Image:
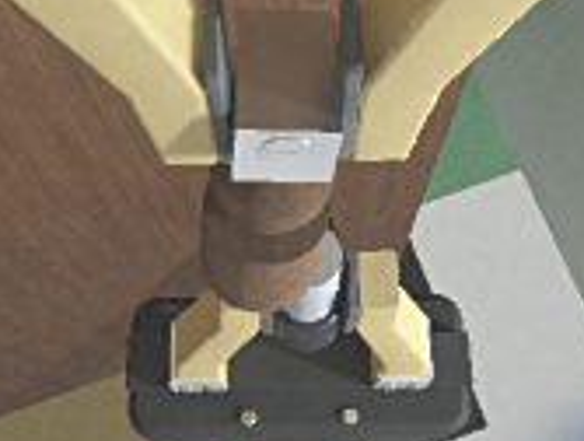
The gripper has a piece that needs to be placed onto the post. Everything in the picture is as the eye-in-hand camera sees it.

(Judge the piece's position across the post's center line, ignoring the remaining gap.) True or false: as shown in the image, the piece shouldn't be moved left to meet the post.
True
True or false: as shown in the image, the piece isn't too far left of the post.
False
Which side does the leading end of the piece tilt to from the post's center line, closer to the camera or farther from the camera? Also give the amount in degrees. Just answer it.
10° closer
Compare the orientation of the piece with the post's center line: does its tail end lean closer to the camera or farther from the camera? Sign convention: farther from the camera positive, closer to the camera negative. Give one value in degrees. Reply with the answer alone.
10
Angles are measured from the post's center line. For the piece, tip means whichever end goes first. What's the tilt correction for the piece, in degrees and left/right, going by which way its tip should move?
6° right
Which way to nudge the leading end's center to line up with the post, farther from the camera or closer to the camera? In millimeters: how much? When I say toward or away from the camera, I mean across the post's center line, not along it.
4 mm farther
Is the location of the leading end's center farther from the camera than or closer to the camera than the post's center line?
closer
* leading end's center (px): (258, 259)
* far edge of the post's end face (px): (307, 223)
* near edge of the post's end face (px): (310, 287)
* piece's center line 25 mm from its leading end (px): (268, 197)
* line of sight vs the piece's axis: 26°
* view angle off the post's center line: 16°
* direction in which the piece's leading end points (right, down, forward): [-0.07, 0.54, 0.84]
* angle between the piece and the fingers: 12°
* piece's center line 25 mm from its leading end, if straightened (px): (253, 220)
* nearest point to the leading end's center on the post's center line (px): (309, 240)
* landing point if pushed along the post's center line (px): (260, 273)
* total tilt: 12°
